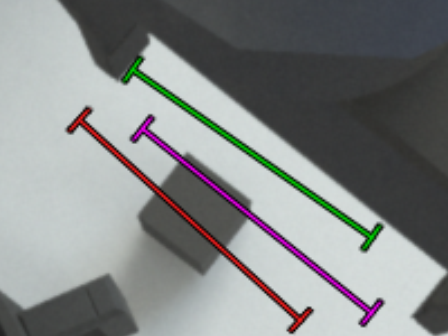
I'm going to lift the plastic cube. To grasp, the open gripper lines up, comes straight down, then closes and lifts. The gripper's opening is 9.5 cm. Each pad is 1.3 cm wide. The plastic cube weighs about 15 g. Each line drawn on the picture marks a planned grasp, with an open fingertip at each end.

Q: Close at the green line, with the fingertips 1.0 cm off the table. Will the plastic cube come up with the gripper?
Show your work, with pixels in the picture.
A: Open fingertips: (132, 69) and (371, 237)
Way in: clear.
Between the pads: nothing. They close 0.8 cm to the side of it.
Answer: No
